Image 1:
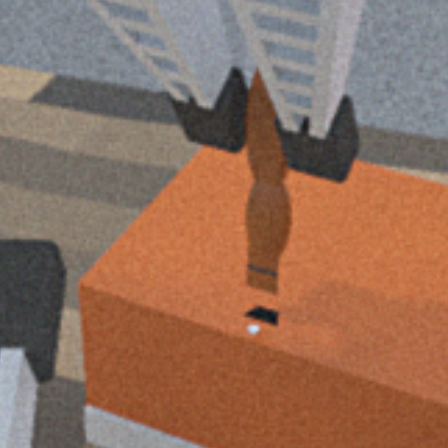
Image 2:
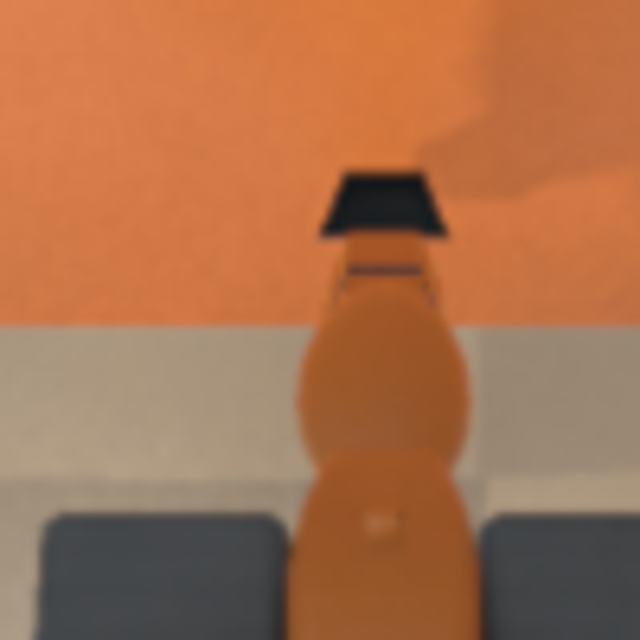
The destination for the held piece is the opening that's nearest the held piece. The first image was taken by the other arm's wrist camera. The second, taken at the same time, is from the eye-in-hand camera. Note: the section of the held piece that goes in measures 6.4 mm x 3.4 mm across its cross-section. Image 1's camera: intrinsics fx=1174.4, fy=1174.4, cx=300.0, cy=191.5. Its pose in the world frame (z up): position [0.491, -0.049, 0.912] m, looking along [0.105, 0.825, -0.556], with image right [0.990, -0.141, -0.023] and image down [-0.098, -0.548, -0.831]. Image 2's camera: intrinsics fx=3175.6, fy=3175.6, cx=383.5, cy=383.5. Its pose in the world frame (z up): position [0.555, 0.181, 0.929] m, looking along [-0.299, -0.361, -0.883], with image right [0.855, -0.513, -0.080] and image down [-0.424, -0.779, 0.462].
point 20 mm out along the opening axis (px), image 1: (267, 232)
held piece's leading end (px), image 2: (383, 259)
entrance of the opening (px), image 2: (383, 204)
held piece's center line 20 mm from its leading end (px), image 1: (269, 200)

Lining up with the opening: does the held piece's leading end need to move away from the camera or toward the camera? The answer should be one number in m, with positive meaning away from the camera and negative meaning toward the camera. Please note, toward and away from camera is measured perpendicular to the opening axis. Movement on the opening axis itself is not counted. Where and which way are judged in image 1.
0.0000
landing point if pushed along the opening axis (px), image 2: (383, 204)
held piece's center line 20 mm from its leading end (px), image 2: (383, 436)
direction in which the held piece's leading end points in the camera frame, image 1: [-0.05, 0.81, 0.58]
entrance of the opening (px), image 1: (264, 314)
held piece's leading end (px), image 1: (265, 285)
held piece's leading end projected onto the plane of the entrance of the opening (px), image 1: (264, 314)
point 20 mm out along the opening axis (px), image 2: (383, 368)
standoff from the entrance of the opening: 0.0072 m
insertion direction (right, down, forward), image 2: [0.00, -0.46, 0.89]

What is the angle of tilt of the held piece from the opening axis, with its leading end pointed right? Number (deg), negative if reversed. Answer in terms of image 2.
0.0
